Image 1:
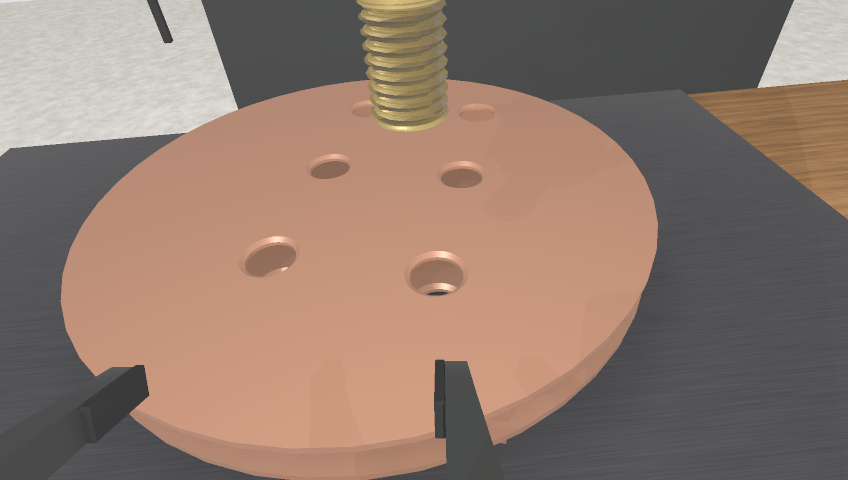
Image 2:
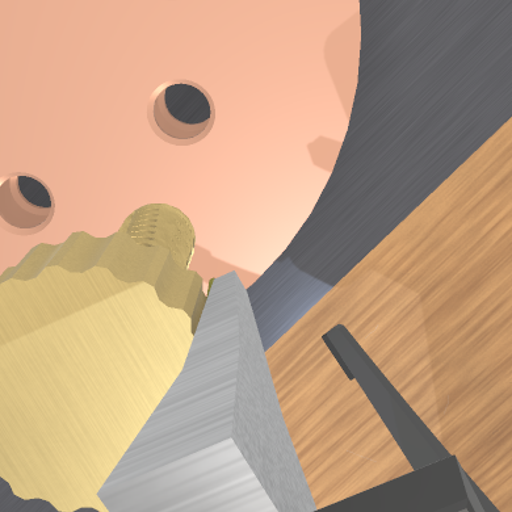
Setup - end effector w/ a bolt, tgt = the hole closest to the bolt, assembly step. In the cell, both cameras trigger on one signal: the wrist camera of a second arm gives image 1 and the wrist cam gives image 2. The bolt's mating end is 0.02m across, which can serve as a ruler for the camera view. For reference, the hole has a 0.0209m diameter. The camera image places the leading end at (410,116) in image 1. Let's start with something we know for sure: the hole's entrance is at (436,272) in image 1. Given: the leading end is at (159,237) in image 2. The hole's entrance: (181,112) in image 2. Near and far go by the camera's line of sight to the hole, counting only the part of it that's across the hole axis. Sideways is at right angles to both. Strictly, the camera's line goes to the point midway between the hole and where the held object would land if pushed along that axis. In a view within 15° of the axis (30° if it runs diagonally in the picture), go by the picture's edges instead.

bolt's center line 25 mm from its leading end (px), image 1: (402,12)
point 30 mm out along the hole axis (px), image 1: (432,210)
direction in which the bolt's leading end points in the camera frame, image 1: [0.05, 0.77, 0.64]
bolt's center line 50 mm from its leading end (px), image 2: (102,352)
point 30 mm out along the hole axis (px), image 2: (163,137)
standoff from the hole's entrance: 72.4 mm
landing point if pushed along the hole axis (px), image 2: (202,150)
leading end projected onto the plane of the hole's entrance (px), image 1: (426,303)
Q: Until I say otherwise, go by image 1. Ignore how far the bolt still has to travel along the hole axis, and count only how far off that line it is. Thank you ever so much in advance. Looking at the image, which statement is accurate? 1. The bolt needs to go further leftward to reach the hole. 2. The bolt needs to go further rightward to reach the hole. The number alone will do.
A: 2
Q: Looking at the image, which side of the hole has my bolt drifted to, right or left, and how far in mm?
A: Left, 4.5 mm
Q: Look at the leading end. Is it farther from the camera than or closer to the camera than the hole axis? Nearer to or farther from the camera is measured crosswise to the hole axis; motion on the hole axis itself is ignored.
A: closer
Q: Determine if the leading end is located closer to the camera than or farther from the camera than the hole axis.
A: closer
